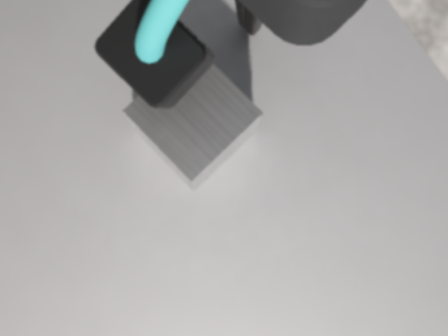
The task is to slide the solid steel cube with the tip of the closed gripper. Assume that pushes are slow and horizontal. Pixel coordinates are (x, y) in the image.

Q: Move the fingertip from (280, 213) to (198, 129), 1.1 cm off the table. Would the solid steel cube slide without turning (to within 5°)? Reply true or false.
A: true
